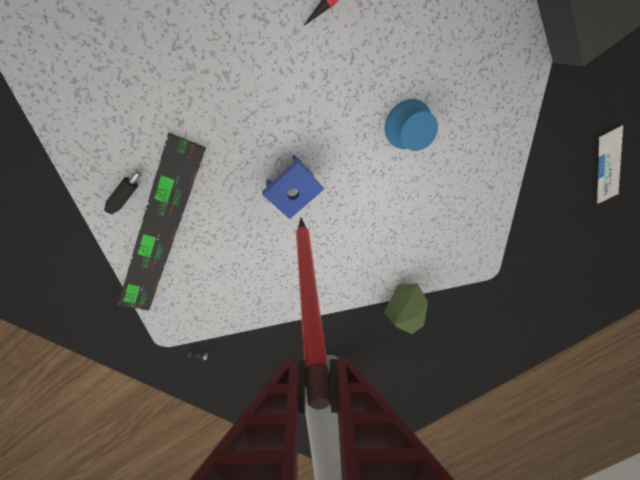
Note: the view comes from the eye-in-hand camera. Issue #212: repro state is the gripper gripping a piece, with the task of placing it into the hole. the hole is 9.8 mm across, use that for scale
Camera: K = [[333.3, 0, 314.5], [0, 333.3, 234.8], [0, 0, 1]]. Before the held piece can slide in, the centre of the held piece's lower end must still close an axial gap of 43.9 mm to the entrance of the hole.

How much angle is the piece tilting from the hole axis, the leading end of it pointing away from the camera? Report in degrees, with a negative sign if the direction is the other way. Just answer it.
1

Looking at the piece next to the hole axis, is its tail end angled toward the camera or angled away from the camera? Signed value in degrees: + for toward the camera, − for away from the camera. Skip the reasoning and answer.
1

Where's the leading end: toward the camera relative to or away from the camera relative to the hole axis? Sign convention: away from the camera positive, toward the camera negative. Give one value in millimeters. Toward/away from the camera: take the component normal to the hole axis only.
-3

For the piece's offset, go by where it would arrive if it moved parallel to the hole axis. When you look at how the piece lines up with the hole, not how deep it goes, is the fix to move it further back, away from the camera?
Yes

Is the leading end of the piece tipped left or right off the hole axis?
right

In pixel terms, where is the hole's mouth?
[293, 194]

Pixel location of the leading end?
[301, 217]

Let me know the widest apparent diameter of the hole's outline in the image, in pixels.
12 px

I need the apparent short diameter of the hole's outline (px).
11 px

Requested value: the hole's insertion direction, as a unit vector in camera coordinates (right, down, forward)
[-0.17, -0.53, 0.83]

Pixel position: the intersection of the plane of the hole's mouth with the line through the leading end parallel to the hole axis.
[293, 190]
